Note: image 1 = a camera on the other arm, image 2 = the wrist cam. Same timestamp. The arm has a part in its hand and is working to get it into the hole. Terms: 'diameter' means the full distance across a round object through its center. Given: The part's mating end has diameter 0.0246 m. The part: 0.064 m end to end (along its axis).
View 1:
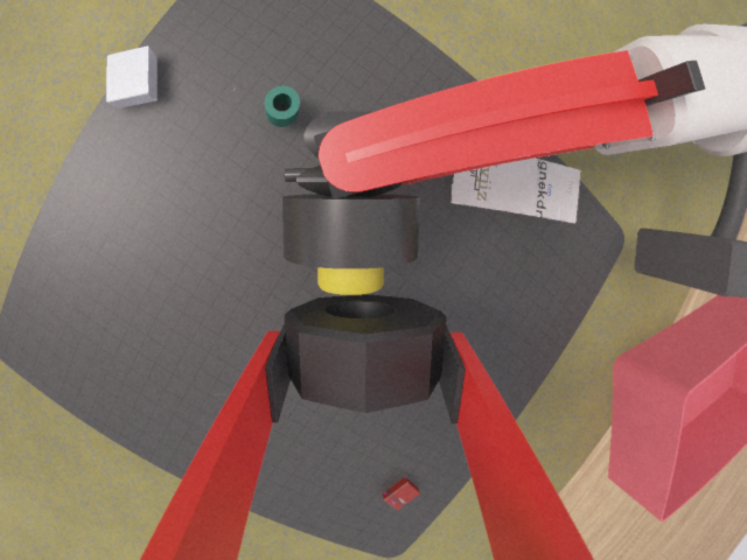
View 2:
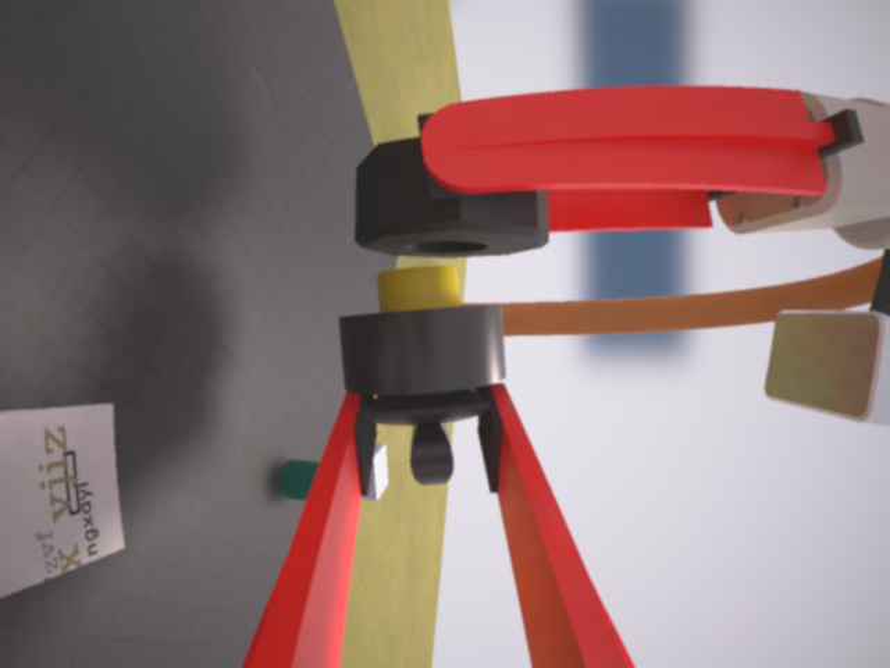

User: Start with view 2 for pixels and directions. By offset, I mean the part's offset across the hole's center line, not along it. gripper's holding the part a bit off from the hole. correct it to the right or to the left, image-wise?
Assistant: to the right

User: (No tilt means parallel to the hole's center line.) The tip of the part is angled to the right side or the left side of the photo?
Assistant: It is angled to the left side.

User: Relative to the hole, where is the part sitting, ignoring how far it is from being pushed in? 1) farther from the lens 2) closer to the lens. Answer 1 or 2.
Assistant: 1

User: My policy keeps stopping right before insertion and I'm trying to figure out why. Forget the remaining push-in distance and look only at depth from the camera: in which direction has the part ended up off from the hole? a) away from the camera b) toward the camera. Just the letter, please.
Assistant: a

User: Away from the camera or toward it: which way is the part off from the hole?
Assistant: away
